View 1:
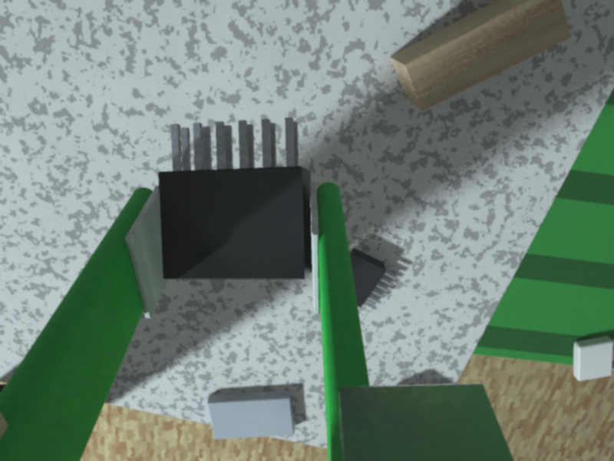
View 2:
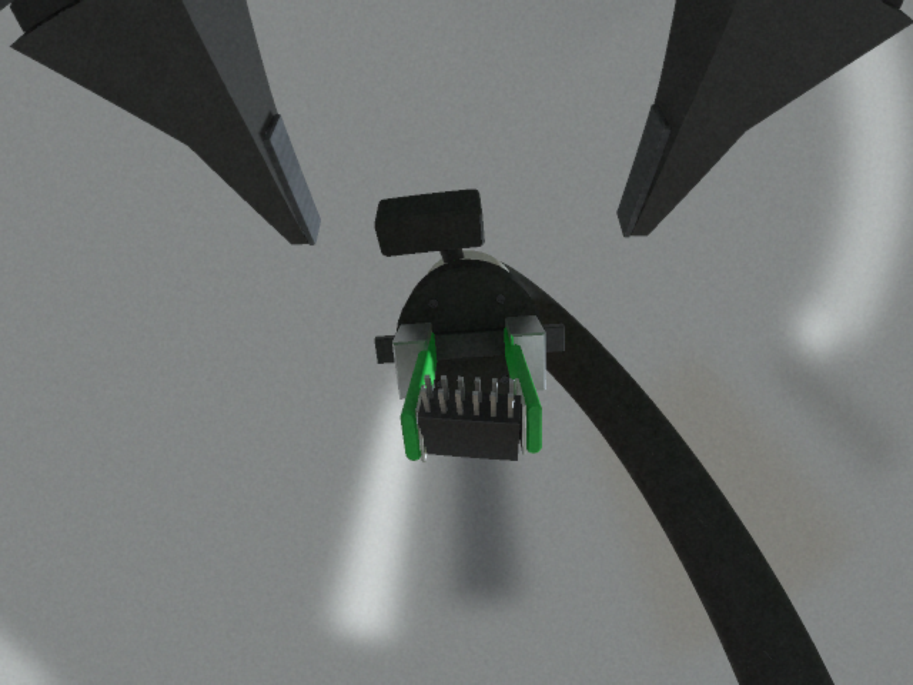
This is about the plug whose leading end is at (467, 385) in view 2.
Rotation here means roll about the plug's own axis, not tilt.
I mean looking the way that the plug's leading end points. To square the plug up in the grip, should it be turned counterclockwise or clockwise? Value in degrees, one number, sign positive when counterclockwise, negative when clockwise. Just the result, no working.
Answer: -9

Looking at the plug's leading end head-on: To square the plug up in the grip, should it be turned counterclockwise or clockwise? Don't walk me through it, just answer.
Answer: Counterclockwise

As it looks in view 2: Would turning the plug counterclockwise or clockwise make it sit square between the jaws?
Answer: Counterclockwise
